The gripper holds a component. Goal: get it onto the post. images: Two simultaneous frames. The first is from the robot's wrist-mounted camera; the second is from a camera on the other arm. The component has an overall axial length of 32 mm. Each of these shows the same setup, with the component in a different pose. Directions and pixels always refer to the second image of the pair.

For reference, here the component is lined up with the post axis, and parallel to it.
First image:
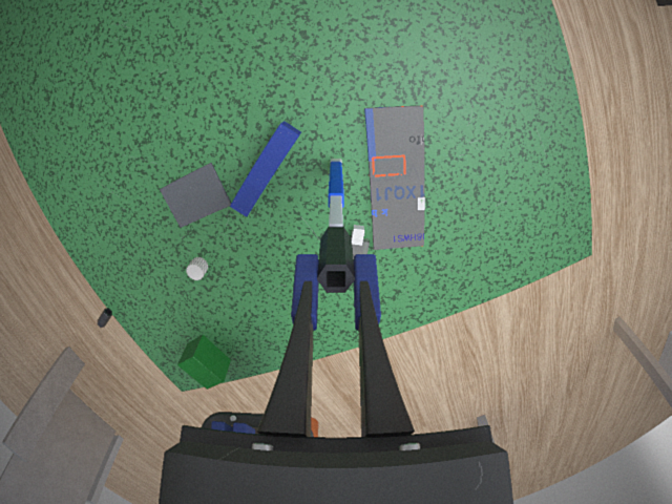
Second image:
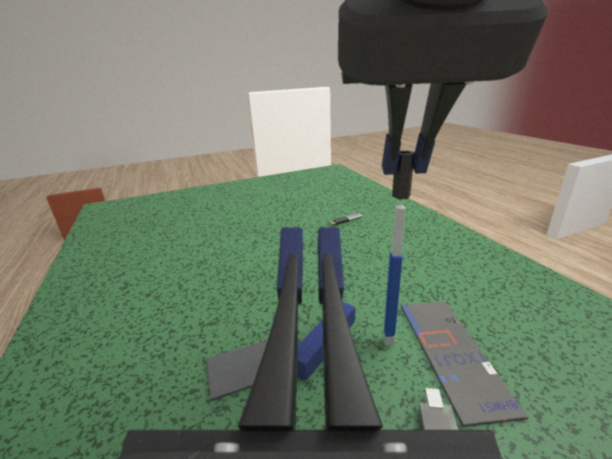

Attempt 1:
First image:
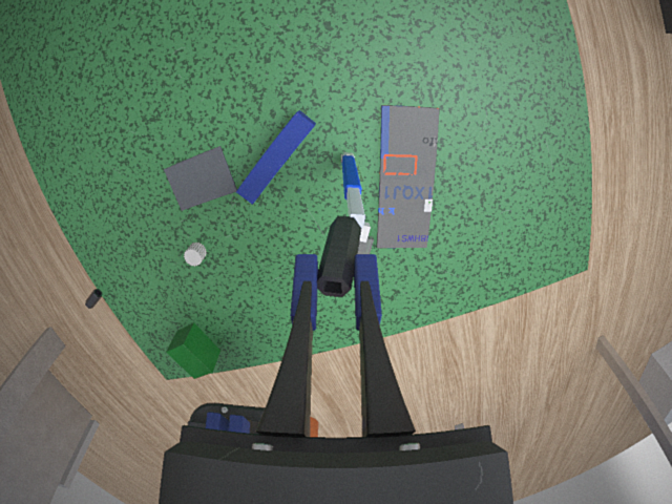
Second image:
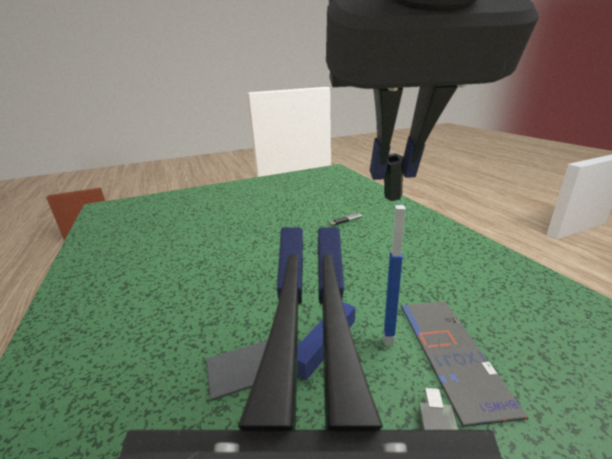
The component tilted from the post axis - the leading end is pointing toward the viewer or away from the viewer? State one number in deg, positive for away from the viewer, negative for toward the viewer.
+21
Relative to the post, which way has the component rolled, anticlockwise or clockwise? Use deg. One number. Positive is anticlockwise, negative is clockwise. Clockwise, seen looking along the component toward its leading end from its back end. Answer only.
+5

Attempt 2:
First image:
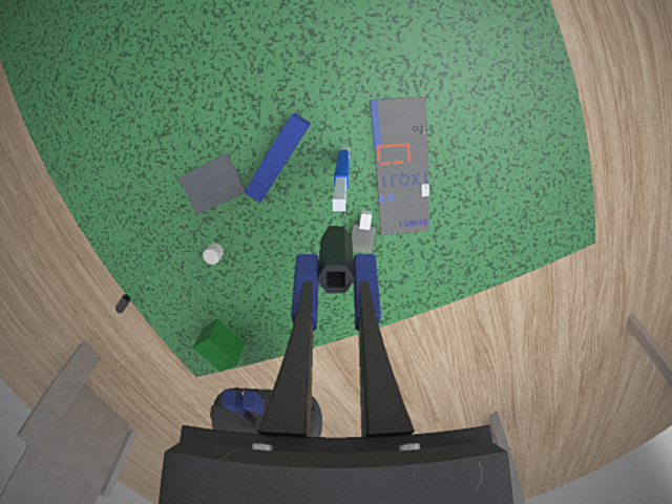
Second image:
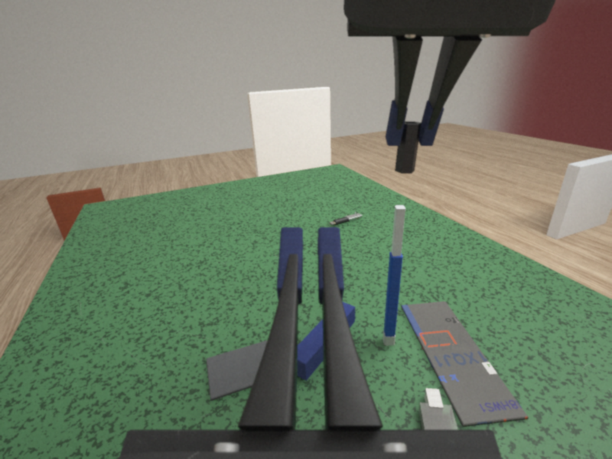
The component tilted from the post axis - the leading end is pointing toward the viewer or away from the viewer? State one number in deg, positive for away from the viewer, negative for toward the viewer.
0
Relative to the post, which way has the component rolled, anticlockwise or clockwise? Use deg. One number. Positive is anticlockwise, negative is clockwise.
-1
